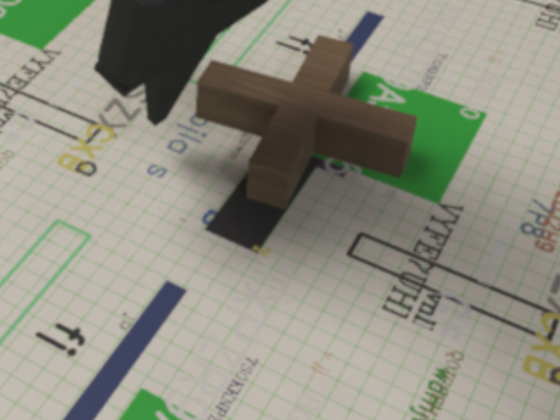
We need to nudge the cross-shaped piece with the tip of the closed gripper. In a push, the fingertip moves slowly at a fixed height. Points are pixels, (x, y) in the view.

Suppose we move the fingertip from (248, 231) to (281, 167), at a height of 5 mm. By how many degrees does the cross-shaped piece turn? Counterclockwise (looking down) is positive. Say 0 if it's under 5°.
0

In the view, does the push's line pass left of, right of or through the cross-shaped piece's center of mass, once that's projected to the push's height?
Through it

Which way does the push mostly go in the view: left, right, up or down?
up
